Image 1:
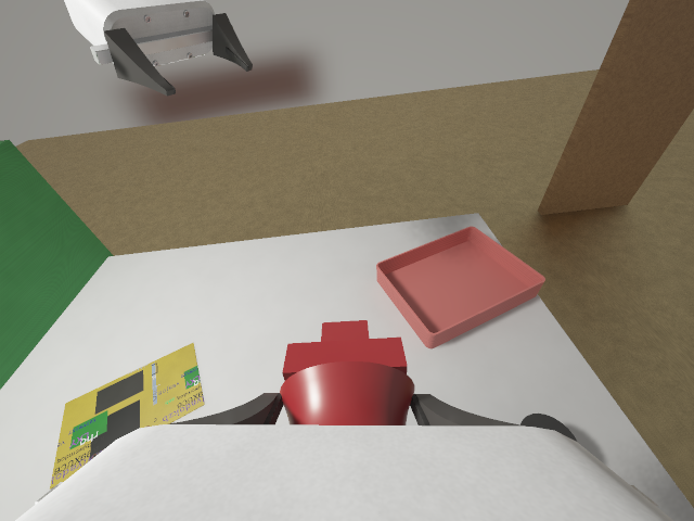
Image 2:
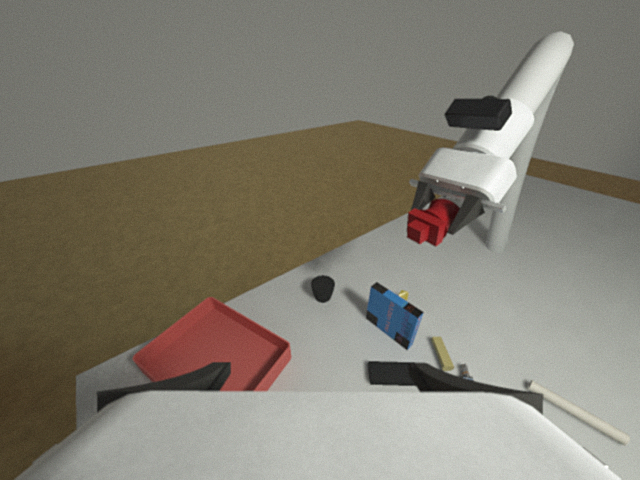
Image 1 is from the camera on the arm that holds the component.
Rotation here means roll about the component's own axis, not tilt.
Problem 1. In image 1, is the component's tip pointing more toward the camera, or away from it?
Away

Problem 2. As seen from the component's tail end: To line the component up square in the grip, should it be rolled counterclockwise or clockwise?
Clockwise

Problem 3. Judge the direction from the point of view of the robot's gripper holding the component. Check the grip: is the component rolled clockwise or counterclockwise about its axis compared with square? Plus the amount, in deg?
Counterclockwise, 4.0°

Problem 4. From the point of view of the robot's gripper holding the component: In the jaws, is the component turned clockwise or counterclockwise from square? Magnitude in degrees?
Counterclockwise, 4.0°
